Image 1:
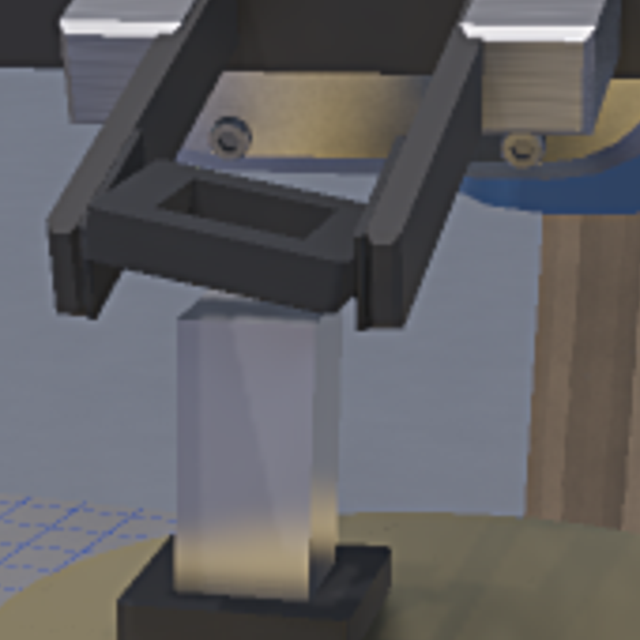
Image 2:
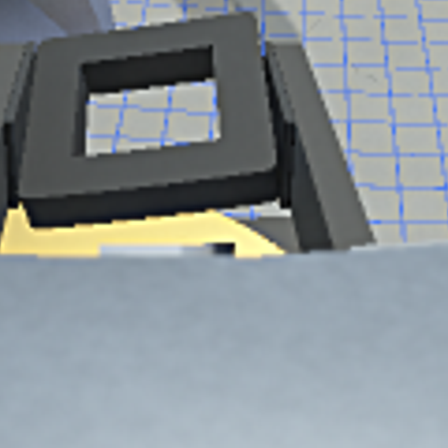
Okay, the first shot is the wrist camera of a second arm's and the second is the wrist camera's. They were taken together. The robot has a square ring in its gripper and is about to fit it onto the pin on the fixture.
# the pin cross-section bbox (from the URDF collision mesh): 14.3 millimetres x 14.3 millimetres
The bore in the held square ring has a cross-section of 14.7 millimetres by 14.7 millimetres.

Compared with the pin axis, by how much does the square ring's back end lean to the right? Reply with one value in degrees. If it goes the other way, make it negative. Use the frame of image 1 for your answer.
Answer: +10

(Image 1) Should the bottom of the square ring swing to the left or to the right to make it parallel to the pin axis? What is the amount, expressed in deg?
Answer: 10° right

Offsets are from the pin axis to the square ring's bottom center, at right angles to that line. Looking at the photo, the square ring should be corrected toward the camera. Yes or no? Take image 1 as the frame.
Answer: No

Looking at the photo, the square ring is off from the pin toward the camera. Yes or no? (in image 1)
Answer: Yes
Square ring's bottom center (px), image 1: (238, 260)
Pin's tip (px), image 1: (261, 306)
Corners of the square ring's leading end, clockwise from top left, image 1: (77, 260), (149, 208), (389, 261), (335, 318)
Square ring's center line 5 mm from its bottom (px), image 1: (247, 208)
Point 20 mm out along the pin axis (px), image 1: (264, 103)
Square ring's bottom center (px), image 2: (153, 133)
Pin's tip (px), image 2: (168, 296)
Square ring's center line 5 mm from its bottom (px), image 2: (145, 99)
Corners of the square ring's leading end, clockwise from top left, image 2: (48, 72), (260, 43), (282, 203), (28, 232)
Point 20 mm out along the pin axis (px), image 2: (171, 158)
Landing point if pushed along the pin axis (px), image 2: (153, 185)
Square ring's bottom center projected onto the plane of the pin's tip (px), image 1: (237, 344)
